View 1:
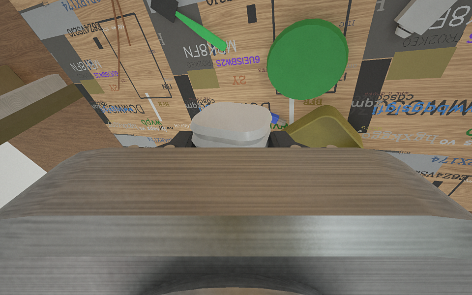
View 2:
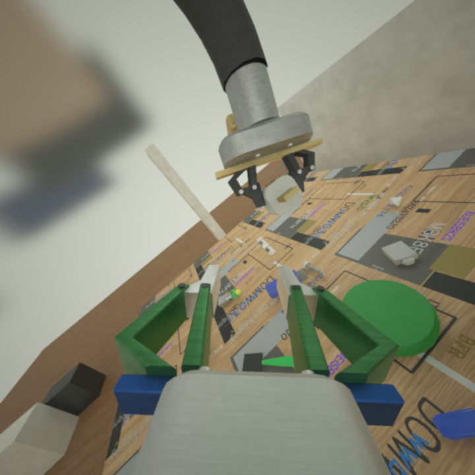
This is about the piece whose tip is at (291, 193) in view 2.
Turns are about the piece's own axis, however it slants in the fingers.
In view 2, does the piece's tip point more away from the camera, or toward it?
Toward
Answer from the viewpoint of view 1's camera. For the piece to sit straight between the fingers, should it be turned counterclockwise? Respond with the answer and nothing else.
Yes
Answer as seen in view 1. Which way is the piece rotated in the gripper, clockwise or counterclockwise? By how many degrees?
Clockwise, 18°
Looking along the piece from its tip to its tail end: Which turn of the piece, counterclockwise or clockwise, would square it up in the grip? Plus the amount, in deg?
Clockwise, 18°
